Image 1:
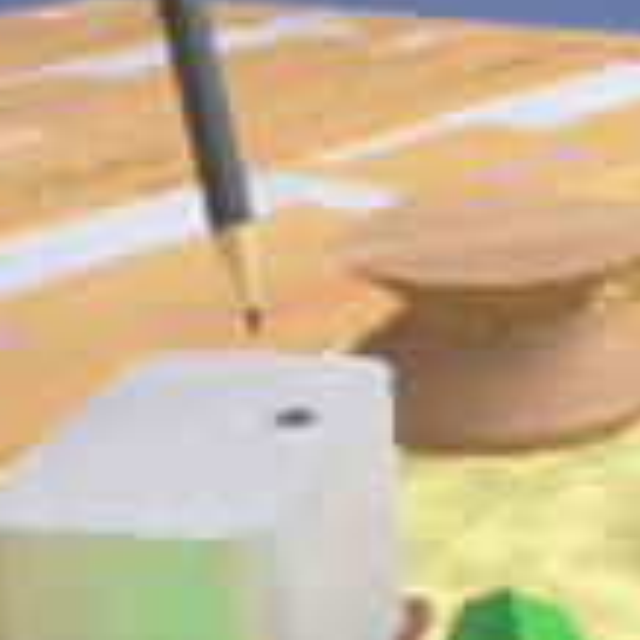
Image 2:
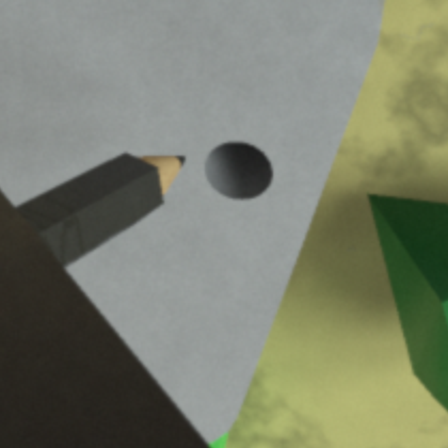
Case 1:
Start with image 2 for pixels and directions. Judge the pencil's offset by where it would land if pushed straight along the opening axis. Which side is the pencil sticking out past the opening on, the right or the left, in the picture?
left

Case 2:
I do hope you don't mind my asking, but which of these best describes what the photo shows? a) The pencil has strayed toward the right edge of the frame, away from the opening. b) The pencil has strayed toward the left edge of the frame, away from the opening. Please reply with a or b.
b

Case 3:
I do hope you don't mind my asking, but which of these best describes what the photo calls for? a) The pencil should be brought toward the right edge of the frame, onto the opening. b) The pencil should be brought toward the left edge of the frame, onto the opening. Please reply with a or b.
a

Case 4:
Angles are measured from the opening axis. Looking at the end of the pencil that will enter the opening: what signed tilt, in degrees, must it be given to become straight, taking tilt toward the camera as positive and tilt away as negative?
13°

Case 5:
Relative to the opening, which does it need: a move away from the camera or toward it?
away

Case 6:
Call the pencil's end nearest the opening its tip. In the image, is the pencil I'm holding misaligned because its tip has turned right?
Yes

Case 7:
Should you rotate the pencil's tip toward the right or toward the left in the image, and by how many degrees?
Toward the left, 13°

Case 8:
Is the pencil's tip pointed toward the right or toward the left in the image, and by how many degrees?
Toward the right, 13°
